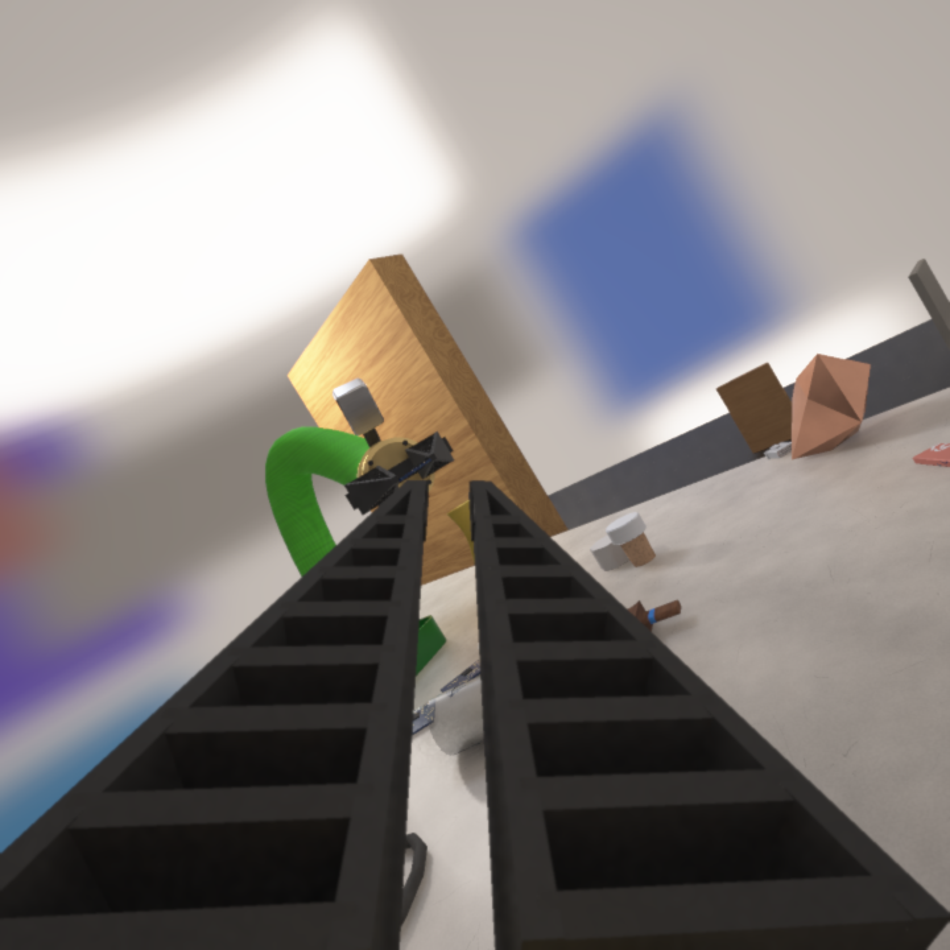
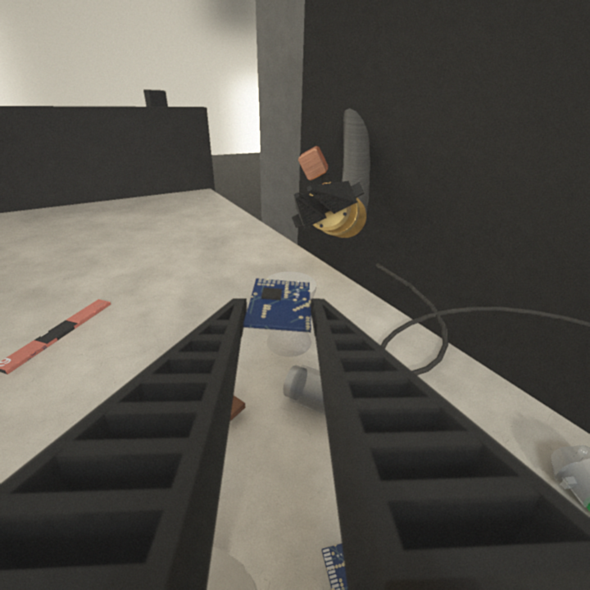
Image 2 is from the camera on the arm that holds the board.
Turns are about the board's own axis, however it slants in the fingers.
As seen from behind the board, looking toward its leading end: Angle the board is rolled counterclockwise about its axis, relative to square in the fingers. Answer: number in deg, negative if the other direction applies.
-3

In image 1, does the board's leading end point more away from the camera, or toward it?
Toward
